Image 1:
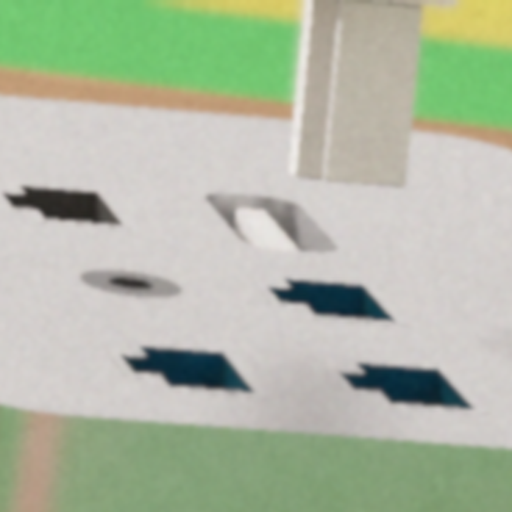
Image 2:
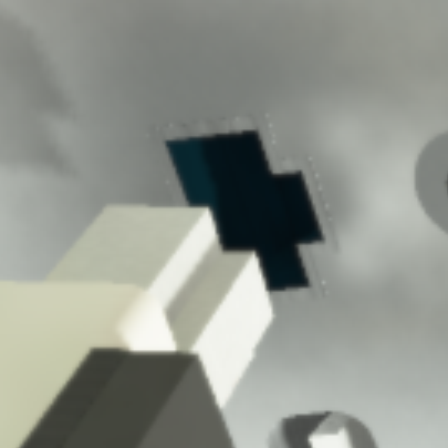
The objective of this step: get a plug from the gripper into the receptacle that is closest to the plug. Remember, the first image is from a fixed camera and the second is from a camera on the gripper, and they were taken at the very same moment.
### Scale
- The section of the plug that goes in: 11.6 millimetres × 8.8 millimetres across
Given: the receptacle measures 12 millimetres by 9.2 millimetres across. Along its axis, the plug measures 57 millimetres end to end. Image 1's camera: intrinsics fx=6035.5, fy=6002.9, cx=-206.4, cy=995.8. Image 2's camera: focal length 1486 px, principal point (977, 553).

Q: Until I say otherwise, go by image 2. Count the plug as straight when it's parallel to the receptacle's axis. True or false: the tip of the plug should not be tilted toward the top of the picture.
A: True
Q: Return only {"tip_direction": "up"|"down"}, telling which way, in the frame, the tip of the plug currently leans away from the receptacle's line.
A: {"tip_direction": "up"}
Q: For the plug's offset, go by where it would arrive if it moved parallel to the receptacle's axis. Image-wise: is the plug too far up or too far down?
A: Too far down
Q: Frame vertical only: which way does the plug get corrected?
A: Toward the top
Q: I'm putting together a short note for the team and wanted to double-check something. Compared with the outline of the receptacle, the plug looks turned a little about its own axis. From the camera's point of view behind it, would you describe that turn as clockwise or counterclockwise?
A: Clockwise
